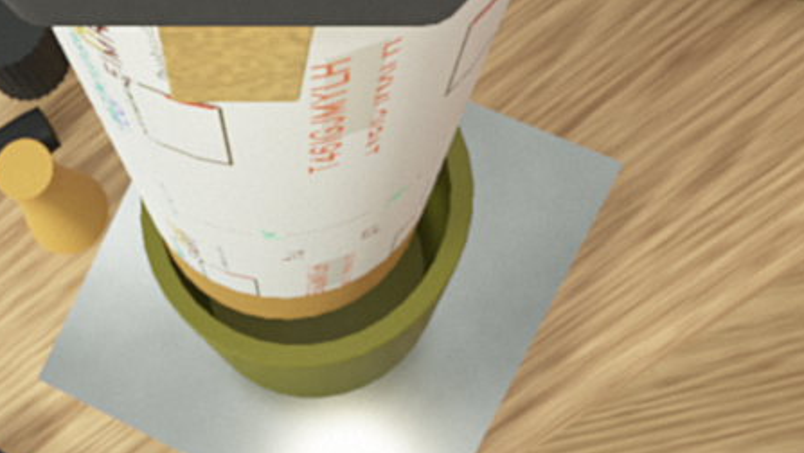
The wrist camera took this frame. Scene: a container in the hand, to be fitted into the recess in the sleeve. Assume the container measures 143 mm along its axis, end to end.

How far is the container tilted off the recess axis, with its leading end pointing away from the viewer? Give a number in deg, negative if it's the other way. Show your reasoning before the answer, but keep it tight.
If it were straight, the container would be seen about 22° from end-on
It's seen about 23° from end-on
Its top leans 23 - 22 = 1° away from the viewer, so its leading end points toward the viewer
Answer: -1
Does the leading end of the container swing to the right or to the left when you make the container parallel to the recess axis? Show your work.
Leading end at [287, 191]
30 mm back along its center line: [284, 124]
If it were straight, that would be at [274, 129]
The difference has a component of 10.5 px to the right
At about 5.35 px/mm, that's 10.5 / 5.35 = 2.0 mm
Its top leans asin(2.0 / 30) = 4° that way, so its leading end points to the left
Answer: Right
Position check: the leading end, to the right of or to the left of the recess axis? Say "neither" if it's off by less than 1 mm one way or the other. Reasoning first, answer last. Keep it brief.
Leading end at [287, 191], recess at [301, 200]
Gap along the axis ≈ 6.5 mm
Pushed straight in, it lands at [289, 201]
Its miss has a component of 11.4 px to the left
Scale that way ≈ 4.25 px/mm
Offset = 11.4 / 4.25 = 2.7 mm
Answer: Left
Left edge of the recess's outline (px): [161, 233]
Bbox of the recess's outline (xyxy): [160, 57, 450, 345]
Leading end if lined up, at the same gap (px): [299, 190]
